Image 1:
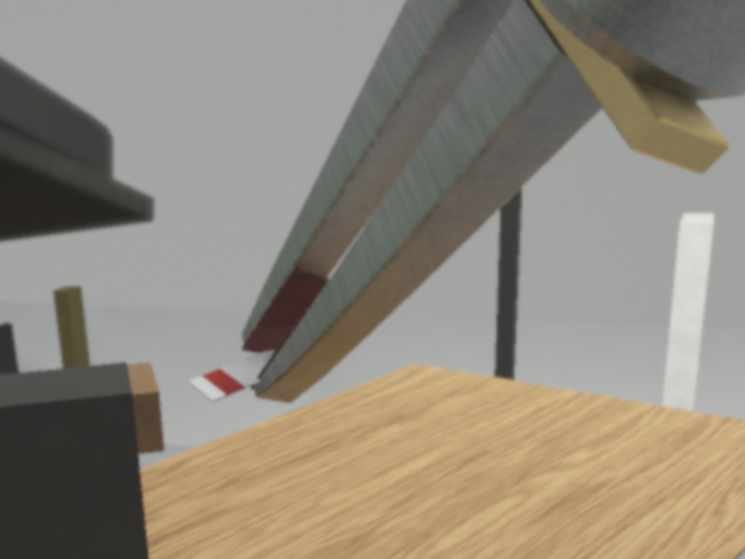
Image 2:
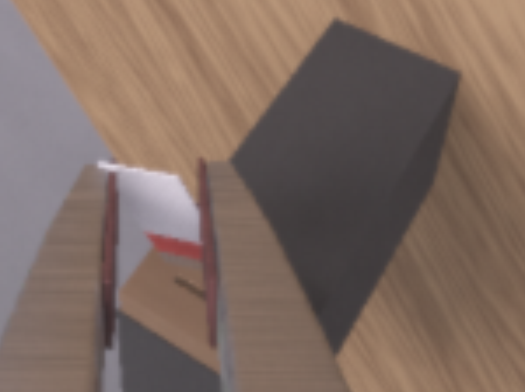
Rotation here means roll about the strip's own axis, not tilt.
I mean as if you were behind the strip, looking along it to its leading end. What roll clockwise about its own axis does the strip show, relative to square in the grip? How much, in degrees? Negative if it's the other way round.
25
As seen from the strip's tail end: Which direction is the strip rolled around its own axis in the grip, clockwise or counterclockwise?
clockwise
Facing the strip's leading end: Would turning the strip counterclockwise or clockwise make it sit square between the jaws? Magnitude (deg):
clockwise, 25 deg
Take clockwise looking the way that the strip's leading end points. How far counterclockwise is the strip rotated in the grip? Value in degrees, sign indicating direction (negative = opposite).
-25
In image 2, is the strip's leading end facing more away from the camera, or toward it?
away
